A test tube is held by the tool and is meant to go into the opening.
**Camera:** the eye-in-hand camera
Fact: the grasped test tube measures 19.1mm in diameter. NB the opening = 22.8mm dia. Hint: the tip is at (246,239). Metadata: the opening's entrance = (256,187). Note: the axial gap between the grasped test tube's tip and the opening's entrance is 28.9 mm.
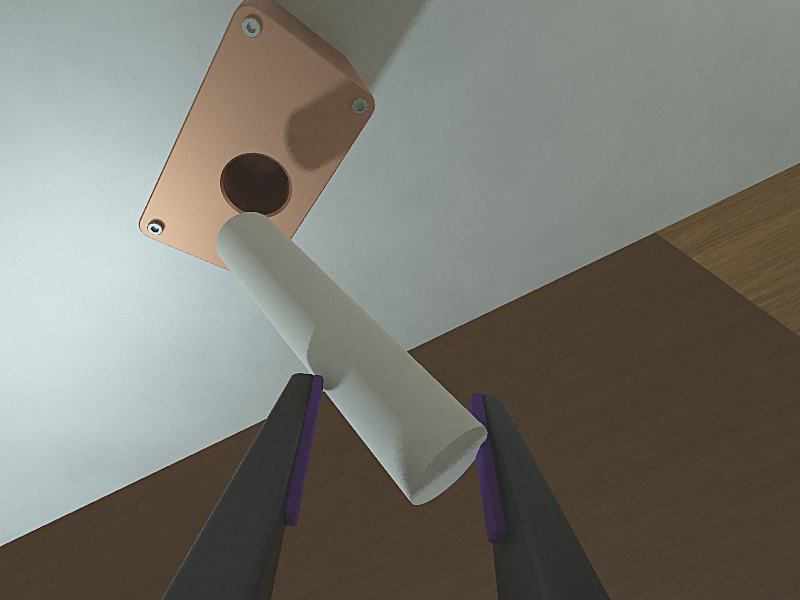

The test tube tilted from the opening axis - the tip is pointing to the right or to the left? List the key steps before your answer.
Tip at (246,239)
50 mm back along its center line: (329,331)
If it were straight, that would be at (233,350)
The difference has a component of 93.8 px to the right
At about 4.41 px/mm, that's 93.8 / 4.41 = 21.3 mm
Its rear end leans asin(21.3 / 50) = 25° that way, so its tip points to the left
So: left

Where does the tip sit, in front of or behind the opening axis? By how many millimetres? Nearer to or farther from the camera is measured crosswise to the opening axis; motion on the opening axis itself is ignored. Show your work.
Tip at (246,239), opening at (256,187)
Gap along the axis ≈ 28.9 mm
Pushed straight in, it lands at (250,199)
Its miss has a component of 13.3 px away from the viewer
Scale that way ≈ 2.59 px/mm
Offset = 13.3 / 2.59 = 5.1 mm
So: 5.1 mm behind

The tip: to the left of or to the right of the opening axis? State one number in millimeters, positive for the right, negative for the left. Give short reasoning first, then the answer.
Tip at (246,239), opening at (256,187)
Gap along the axis ≈ 28.9 mm
Pushed straight in, it lands at (250,199)
Its miss has a component of 5.1 px to the left
Scale that way ≈ 2.95 px/mm
Offset = 5.1 / 2.95 = 1.7 mm
So: -1.7

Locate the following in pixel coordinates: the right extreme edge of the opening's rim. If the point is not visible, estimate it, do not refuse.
(289,192)

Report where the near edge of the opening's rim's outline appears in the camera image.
(260,156)

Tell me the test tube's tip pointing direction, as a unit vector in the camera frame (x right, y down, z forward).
[-0.61, -0.54, 0.59]

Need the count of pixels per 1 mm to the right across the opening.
3.0
